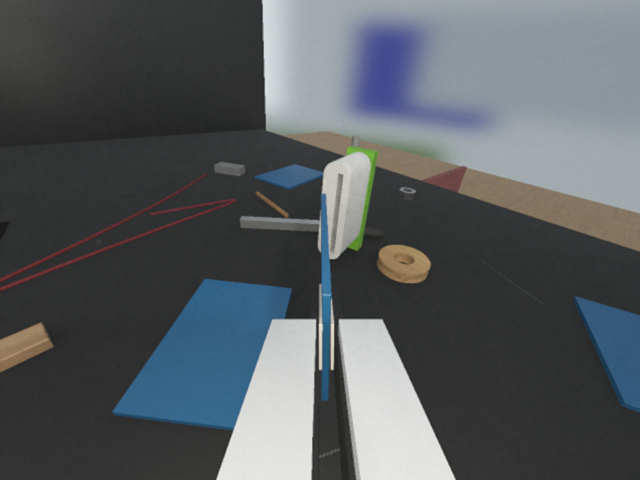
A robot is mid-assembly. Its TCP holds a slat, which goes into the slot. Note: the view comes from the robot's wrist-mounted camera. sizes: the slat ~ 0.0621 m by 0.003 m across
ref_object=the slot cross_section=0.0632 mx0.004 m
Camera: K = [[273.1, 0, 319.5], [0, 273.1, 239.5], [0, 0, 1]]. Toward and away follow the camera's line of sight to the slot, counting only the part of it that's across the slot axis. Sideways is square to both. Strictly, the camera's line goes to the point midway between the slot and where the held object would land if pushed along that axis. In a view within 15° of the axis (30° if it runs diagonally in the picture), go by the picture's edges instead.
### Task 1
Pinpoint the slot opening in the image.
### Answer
(335, 217)
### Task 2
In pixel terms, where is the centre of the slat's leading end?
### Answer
(323, 237)
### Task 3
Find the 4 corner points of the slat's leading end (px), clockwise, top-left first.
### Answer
(321, 193), (326, 193), (325, 274), (321, 274)
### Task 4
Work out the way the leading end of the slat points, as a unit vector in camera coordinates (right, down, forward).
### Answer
[0.00, -0.52, 0.86]
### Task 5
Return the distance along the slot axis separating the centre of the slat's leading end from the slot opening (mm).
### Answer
20.8
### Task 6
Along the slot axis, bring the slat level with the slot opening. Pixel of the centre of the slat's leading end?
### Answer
(337, 225)
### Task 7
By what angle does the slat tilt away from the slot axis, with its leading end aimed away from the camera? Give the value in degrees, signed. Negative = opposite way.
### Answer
19.5
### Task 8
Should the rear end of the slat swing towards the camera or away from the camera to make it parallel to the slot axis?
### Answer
away
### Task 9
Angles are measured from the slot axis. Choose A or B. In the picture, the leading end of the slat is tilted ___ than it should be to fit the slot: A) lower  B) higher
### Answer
B
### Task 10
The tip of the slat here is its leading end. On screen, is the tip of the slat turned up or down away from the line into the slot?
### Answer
up
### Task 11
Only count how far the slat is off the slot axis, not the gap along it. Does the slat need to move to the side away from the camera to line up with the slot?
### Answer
No
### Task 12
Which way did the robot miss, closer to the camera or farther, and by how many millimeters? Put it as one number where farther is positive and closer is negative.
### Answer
+3.7 mm
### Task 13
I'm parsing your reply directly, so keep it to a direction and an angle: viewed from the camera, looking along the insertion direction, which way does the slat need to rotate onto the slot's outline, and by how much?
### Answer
clockwise 4.2°
